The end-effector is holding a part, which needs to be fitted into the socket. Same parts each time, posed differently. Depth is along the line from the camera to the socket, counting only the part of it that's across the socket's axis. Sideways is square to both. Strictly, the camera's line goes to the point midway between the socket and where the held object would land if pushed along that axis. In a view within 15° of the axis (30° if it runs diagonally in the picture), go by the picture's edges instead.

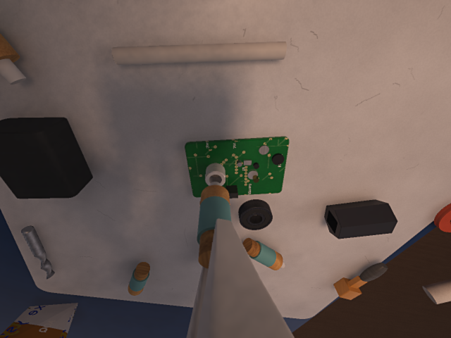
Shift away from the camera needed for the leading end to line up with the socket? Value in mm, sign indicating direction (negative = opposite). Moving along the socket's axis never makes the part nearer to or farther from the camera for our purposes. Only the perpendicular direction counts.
0.5
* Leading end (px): (215, 186)
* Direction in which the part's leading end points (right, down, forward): [-0.02, -0.53, 0.85]
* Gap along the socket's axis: 7.2 mm

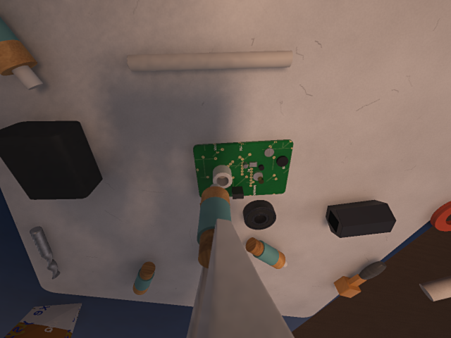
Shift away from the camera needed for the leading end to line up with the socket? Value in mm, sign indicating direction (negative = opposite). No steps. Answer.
2.5
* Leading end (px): (215, 188)
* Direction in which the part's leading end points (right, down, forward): [-0.01, -0.50, 0.87]
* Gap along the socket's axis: 10.4 mm

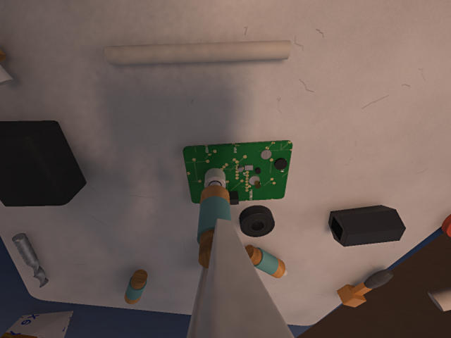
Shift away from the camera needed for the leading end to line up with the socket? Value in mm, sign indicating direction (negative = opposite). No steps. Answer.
0.0
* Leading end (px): (215, 186)
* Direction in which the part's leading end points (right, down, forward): [-0.02, -0.53, 0.85]
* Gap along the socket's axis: 0.3 mm

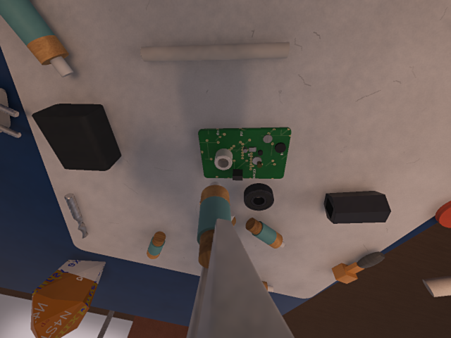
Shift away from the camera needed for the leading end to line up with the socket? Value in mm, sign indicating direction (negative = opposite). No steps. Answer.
2.5
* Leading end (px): (215, 186)
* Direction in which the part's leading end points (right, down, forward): [-0.02, -0.53, 0.85]
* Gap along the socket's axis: 28.8 mm

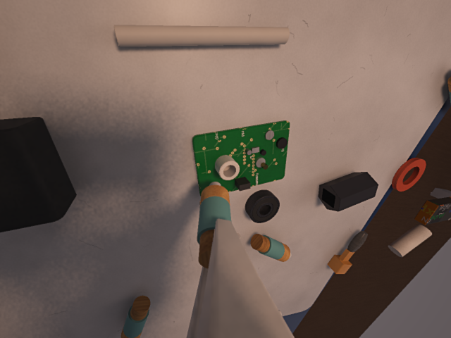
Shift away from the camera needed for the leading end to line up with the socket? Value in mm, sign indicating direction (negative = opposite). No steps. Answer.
-2.4
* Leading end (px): (215, 186)
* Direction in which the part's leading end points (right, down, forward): [-0.02, -0.53, 0.85]
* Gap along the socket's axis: 1.2 mm

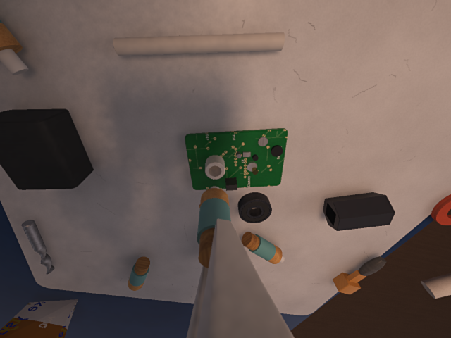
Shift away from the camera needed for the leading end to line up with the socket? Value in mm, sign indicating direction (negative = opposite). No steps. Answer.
-6.9
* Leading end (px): (214, 190)
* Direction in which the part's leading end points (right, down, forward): [-0.03, -0.45, 0.89]
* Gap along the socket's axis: 11.4 mm

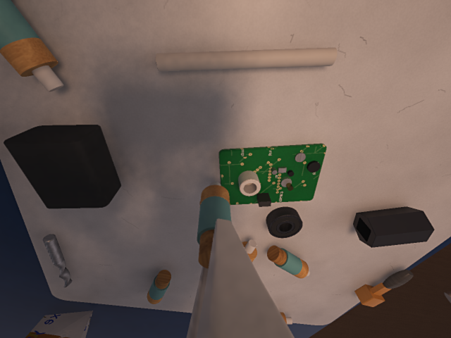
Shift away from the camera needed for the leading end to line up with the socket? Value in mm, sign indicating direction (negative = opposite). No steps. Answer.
5.6
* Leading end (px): (215, 186)
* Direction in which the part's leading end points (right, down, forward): [-0.02, -0.53, 0.85]
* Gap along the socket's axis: 1.2 mm

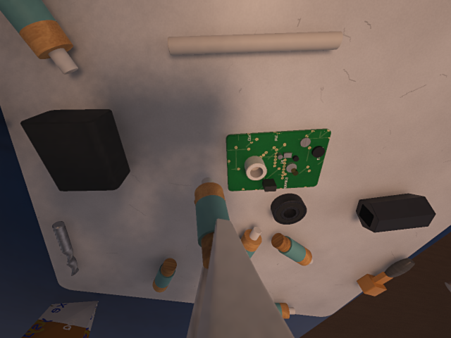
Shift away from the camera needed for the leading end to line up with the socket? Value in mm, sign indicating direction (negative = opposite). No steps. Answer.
4.6
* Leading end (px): (207, 181)
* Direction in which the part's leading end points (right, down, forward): [-0.15, -0.62, 0.77]
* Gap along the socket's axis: 9.8 mm
